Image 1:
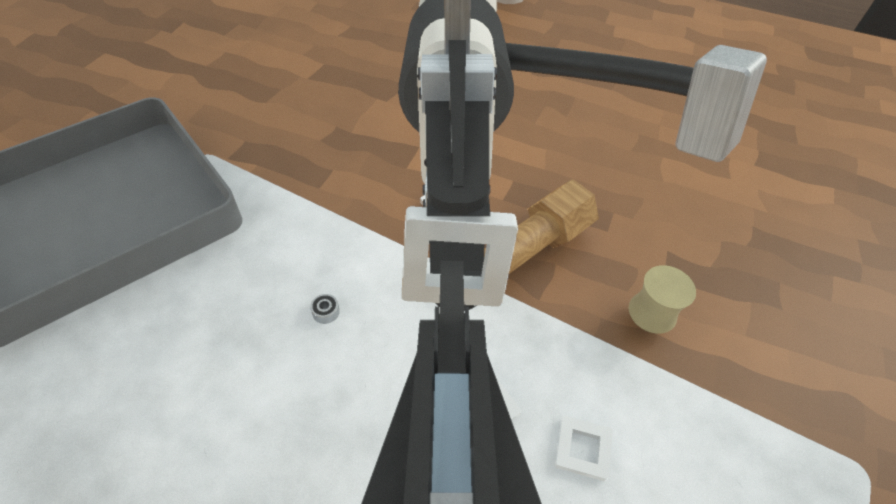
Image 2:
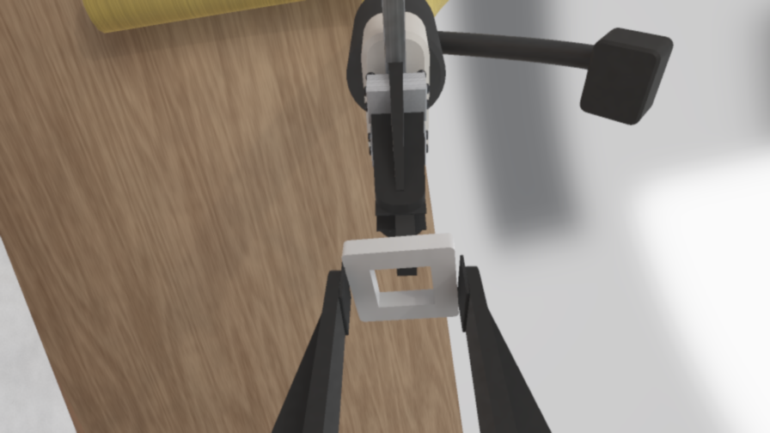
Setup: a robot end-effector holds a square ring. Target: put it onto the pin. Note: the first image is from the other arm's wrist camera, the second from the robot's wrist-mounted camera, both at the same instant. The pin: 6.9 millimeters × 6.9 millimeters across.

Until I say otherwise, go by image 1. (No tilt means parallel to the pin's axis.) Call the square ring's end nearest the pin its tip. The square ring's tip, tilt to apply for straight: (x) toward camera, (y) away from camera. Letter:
y

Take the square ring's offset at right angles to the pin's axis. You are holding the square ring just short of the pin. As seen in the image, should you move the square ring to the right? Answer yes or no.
No

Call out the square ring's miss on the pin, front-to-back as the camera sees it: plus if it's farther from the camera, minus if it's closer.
+1 mm

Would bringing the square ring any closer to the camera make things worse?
No

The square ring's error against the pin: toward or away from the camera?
Away
